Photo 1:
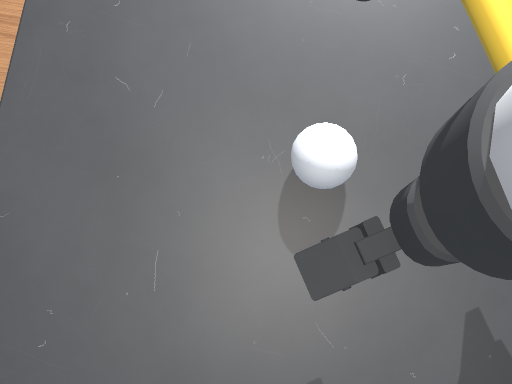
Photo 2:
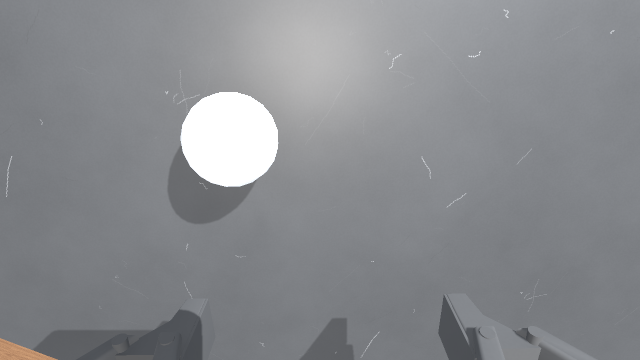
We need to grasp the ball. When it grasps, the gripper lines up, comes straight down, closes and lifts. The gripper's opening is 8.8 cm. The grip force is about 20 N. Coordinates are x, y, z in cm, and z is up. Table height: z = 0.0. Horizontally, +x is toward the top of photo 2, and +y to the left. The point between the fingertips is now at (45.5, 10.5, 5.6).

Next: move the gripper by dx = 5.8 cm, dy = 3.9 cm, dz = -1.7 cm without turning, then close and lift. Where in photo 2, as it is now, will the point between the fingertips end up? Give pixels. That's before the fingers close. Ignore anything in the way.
(221, 160)

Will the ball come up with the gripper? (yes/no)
no

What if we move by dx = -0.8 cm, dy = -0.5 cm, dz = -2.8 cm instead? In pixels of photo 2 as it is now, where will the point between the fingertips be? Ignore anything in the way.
(334, 283)

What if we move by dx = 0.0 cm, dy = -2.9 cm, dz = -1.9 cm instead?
(391, 283)
